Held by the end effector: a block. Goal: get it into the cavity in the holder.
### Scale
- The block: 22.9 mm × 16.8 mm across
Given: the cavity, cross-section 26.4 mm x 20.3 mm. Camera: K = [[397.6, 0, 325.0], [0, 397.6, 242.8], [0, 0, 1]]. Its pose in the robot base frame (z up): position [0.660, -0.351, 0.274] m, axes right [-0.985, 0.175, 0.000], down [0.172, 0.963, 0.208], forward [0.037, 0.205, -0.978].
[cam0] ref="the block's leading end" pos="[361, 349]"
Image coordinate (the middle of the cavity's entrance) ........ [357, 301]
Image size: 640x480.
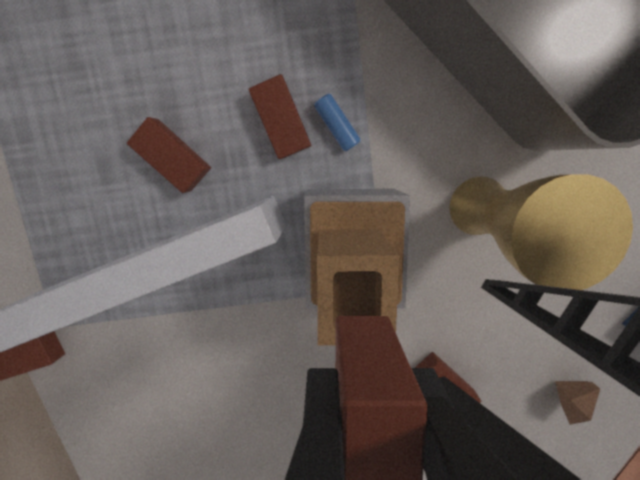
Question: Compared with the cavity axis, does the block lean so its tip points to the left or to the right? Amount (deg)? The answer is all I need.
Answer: Left, 1°

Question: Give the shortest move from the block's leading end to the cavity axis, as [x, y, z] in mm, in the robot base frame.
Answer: [-1.9, -0.3, 0.0]

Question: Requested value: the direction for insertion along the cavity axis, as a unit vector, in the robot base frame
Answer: [0.00, 0.00, -1.00]

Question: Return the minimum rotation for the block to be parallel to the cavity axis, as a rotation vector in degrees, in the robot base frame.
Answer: [-1, 1, 0]

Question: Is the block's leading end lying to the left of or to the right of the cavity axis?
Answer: Left

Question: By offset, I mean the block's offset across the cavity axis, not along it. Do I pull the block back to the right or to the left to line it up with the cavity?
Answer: right

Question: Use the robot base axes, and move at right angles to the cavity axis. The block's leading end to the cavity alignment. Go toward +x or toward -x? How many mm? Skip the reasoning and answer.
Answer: -x, 1.9 mm

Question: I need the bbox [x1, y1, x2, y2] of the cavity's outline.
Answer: [333, 271, 382, 331]

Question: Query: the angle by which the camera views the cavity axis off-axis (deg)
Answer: 21°

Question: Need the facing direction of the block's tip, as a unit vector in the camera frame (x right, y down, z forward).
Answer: [-0.01, -0.20, 0.98]

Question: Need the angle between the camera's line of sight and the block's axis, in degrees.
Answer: 27°

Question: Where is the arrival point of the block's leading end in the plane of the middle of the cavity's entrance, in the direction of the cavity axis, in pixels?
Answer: [352, 302]
